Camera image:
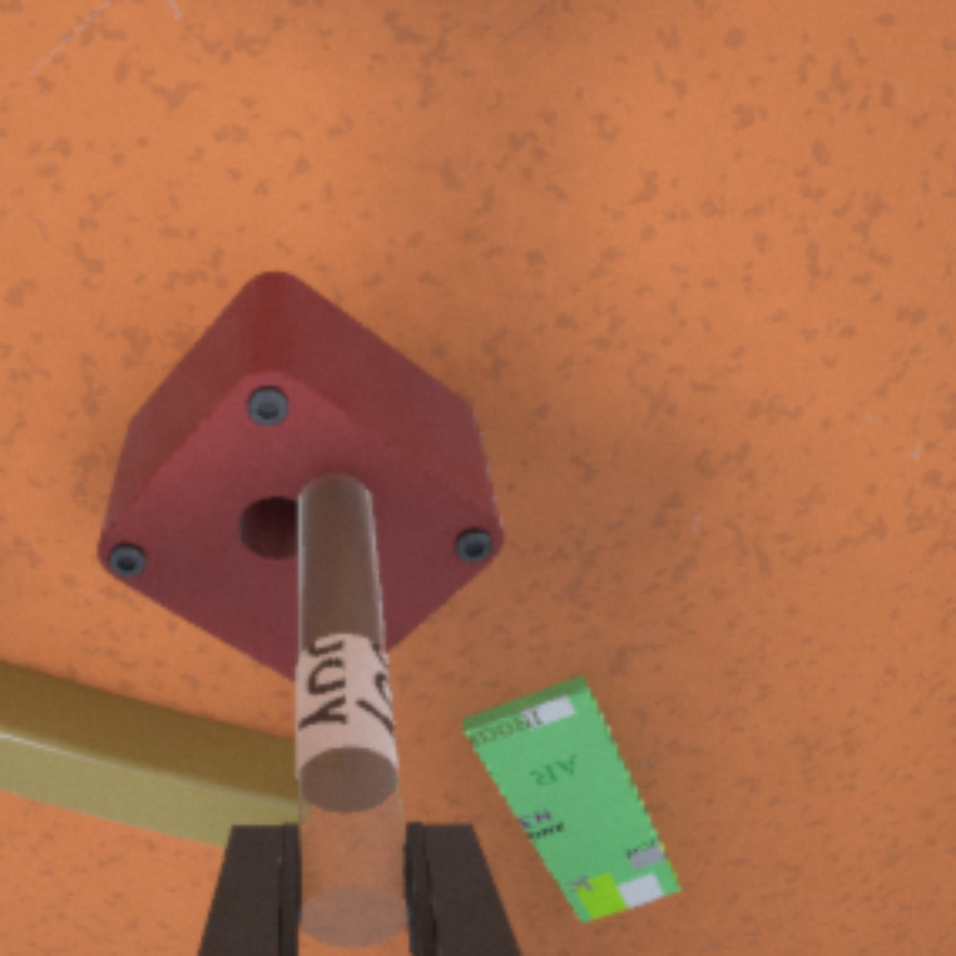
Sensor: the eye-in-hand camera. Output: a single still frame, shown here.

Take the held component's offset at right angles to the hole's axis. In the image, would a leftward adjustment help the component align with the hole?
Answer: Yes
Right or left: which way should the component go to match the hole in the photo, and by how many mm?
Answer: Left, 9 mm
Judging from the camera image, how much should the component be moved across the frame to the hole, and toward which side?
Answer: 9 mm toward the left
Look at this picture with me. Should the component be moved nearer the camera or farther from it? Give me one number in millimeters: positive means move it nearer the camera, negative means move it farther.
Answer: -7 mm
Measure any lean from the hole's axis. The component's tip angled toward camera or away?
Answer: away
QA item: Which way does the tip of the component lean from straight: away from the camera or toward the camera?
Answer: The tip leans 2° away from the camera.
